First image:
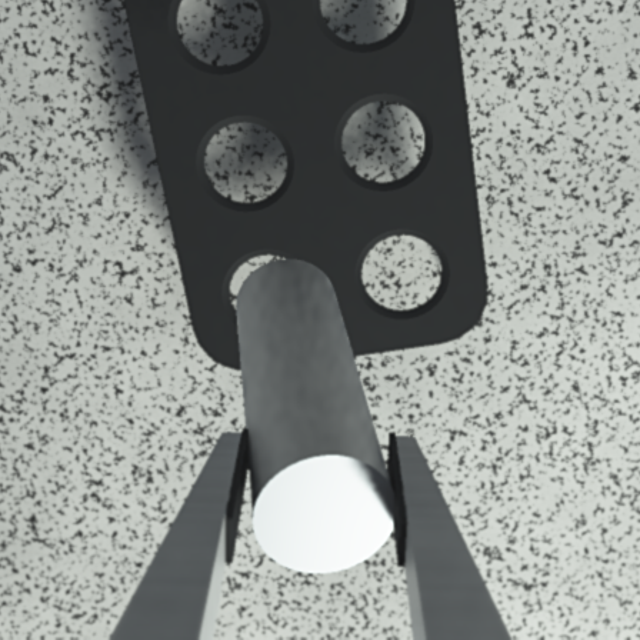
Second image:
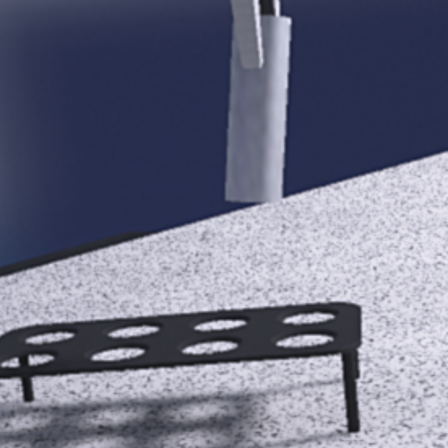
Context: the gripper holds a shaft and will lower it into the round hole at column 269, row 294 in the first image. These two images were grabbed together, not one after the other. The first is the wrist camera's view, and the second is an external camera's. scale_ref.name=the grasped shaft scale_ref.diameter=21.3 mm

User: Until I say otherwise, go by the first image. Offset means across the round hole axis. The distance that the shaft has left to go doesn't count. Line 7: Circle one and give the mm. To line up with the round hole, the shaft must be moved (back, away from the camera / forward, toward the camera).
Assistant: Back, away from the camera, 17.6 mm
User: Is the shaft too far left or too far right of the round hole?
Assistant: right
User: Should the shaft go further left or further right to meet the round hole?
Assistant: left
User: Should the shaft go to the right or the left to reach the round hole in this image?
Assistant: The left
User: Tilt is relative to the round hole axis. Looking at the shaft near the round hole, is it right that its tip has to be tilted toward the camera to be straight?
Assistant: No
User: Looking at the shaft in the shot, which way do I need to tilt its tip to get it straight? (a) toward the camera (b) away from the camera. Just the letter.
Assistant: b
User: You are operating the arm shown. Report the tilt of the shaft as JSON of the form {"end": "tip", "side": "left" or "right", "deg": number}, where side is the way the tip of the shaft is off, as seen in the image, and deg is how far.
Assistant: {"end": "tip", "side": "left", "deg": 8}
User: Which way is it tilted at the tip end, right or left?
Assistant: left
